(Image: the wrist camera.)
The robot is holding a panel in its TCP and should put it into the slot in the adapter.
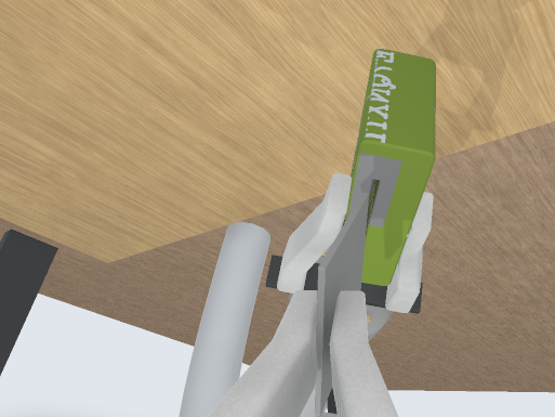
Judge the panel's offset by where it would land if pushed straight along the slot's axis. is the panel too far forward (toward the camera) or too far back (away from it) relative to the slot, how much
too far forward, 13.2 mm
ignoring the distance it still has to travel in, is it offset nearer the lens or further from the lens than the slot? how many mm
nearer the lens, 13.2 mm
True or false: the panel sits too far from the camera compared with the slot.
False
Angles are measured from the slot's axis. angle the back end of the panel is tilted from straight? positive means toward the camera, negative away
+19°
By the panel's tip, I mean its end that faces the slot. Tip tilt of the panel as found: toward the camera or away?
As found, the tip is tilted 19° away from the camera.
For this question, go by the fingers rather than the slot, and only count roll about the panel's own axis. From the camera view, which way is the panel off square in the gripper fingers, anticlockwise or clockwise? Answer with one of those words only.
clockwise
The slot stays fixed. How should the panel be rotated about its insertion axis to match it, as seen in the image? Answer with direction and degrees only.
clockwise 8 degrees
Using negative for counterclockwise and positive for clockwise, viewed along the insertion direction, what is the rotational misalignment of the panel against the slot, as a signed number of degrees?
-8°
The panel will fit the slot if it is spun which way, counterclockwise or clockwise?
clockwise
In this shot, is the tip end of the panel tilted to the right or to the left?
It's tilted to the right.
